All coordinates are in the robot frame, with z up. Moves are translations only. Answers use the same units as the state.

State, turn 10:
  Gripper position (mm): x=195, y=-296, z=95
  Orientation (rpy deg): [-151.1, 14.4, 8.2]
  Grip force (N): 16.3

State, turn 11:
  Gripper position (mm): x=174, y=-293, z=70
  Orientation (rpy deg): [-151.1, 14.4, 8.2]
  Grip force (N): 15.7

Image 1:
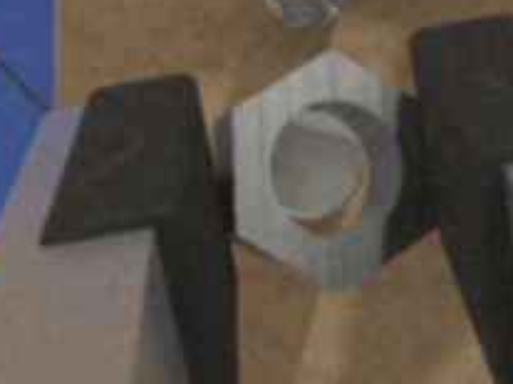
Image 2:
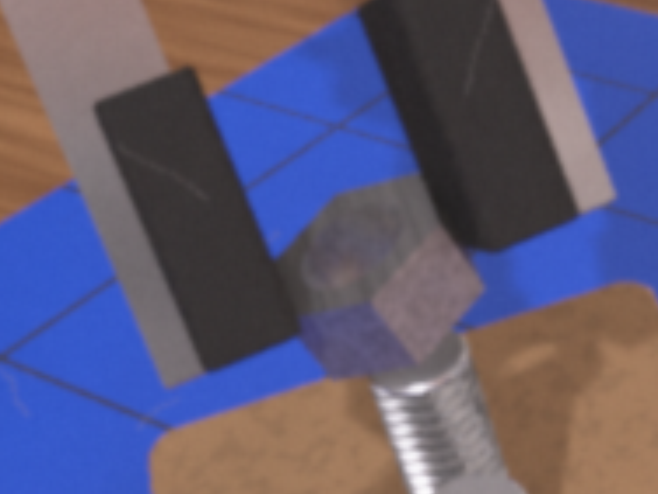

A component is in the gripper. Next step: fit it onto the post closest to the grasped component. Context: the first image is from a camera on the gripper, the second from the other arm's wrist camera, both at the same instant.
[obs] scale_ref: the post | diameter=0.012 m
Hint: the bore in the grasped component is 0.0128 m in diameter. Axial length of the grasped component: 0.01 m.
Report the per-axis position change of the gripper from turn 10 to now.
x=-21, y=3, z=-25
